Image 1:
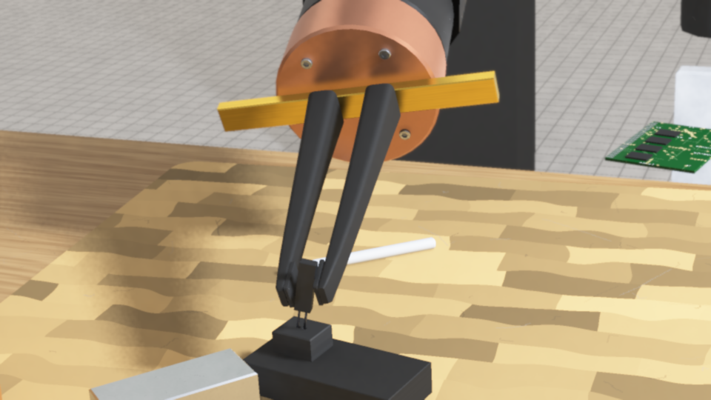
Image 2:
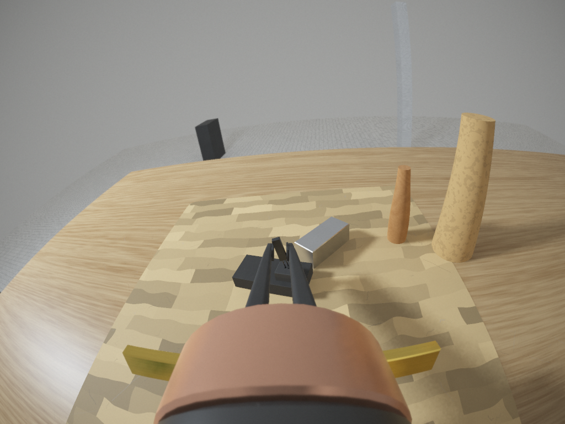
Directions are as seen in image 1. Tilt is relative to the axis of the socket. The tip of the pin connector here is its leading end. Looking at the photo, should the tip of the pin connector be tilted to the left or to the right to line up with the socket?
To the right.

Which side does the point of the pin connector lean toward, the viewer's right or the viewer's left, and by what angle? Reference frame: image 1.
The viewer's left, 9°

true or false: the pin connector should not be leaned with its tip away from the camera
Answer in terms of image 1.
true
